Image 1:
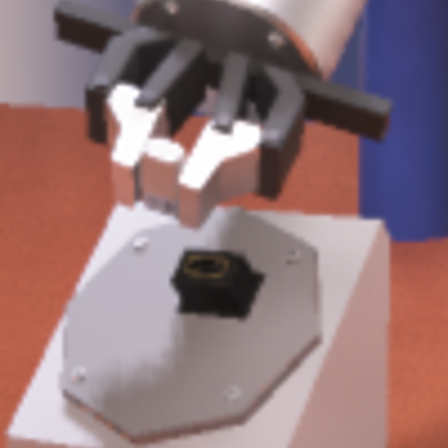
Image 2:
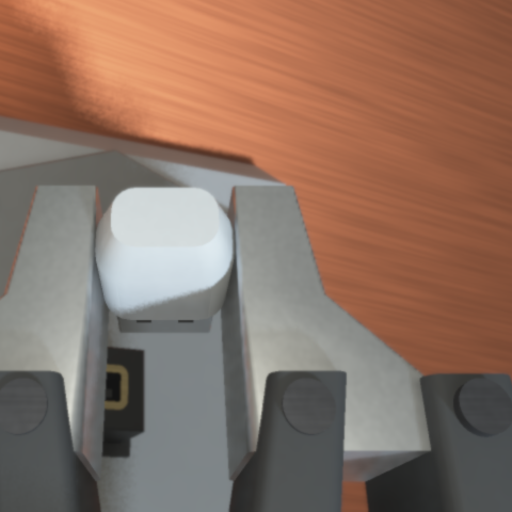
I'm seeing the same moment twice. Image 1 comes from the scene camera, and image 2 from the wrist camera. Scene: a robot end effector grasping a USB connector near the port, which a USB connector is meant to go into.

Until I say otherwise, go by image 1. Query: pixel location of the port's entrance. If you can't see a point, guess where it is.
(205, 266)
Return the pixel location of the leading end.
(163, 208)
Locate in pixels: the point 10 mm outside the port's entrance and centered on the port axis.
(194, 247)
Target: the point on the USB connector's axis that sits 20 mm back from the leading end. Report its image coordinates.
(163, 171)
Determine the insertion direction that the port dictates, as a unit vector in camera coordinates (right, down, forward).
[0.41, 0.57, 0.72]
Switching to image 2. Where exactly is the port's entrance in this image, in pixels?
(86, 384)
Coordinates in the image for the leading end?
(164, 316)
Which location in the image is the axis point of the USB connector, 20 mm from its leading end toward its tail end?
(164, 259)
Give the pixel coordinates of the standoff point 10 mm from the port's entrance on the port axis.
(104, 370)
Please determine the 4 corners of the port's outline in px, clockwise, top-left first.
(51, 367), (121, 372), (120, 402), (49, 397)
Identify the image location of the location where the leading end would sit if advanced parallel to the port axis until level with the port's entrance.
(95, 373)
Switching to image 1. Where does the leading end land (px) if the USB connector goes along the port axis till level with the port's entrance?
(199, 271)
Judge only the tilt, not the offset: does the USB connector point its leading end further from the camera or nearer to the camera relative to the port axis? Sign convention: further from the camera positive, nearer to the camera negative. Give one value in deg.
+16
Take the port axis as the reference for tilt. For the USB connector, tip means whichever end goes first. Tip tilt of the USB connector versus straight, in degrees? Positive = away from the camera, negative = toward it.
+16°
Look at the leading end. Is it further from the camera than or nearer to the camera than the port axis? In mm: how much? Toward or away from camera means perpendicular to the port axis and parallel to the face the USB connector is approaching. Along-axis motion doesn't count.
0.4 mm nearer
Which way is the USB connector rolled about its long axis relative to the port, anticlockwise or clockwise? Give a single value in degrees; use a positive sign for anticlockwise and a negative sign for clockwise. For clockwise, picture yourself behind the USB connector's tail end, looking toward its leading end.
-1
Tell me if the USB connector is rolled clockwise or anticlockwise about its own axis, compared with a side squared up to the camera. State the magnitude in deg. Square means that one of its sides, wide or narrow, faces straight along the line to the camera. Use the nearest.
Unclear from this view: probably between 35 deg clockwise and 4 deg anticlockwise. I'd look again from closer, or from another side.
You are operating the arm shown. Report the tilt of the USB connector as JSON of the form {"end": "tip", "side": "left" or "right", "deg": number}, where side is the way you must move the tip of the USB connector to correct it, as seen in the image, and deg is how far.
{"end": "tip", "side": "right", "deg": 16}
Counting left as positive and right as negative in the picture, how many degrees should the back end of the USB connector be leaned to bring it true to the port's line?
16°
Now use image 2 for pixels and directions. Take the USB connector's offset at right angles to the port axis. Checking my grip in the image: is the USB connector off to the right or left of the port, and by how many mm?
Right, 1.4 mm
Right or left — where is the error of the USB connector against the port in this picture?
Right
